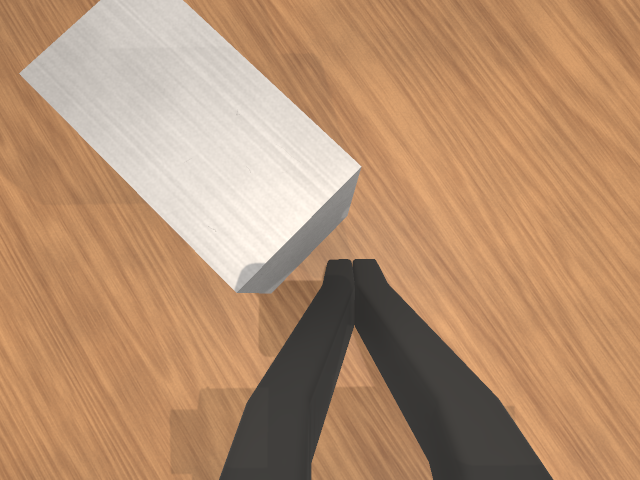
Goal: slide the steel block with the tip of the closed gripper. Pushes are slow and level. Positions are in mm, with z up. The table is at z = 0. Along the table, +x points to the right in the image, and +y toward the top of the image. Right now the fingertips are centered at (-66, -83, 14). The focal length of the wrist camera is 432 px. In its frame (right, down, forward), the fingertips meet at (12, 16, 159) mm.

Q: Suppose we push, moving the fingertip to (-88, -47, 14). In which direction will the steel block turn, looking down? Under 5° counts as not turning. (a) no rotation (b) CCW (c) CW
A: b
